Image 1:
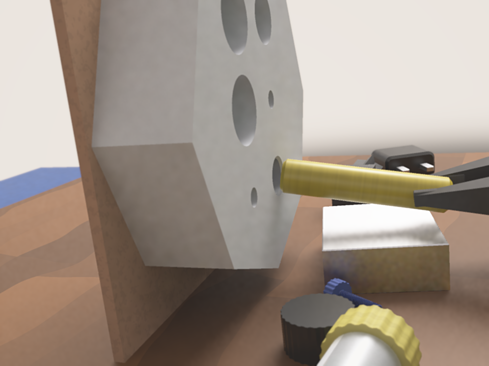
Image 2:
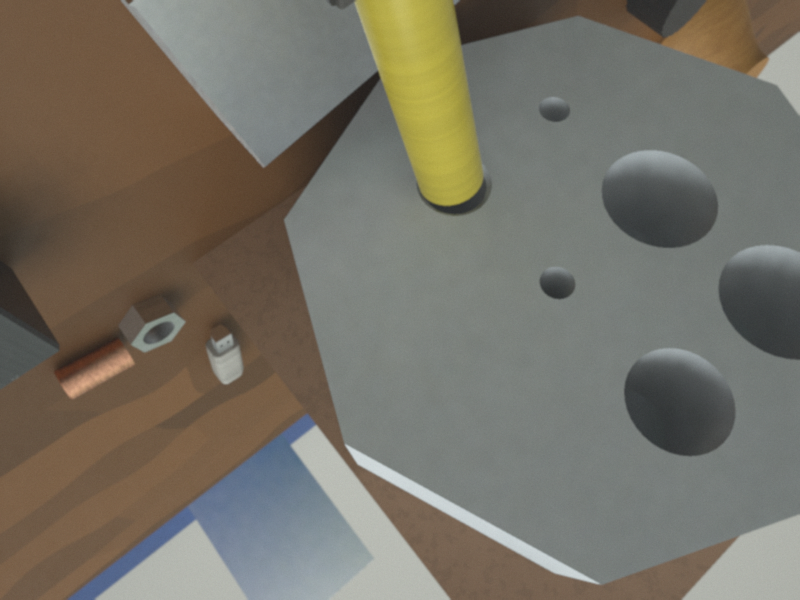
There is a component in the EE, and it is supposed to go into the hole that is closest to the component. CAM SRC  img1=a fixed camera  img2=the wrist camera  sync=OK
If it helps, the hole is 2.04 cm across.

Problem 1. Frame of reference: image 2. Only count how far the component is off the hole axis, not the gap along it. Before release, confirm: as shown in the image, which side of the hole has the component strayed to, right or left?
Left

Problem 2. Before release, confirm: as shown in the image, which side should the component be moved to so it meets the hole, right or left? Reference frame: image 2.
Right

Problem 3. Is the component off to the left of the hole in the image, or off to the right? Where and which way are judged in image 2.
It's off to the left.

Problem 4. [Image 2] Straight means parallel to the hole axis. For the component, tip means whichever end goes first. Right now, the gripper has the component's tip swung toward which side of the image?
Right

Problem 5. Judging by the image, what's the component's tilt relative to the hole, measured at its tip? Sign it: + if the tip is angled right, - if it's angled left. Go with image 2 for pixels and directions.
13°

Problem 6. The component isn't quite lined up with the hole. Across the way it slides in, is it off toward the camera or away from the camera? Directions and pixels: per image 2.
toward

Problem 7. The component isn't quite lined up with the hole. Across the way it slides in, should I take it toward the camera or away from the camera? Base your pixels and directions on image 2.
away
